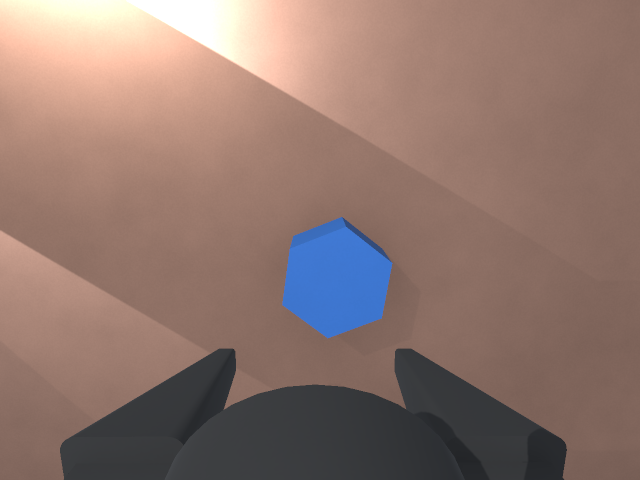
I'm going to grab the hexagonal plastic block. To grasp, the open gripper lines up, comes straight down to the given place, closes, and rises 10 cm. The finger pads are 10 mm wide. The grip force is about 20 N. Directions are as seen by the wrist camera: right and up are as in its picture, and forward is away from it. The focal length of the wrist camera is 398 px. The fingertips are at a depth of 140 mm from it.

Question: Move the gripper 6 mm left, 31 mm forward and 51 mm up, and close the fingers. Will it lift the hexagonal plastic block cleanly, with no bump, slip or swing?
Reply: No

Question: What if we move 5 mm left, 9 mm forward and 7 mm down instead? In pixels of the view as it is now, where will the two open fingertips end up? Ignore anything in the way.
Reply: [229, 370] and [378, 369]

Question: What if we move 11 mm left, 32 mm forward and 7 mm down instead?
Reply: [225, 353] and [355, 353]

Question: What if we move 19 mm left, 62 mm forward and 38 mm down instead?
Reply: [223, 397] and [333, 397]

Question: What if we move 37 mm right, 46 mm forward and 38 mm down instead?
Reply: [336, 411] and [455, 411]
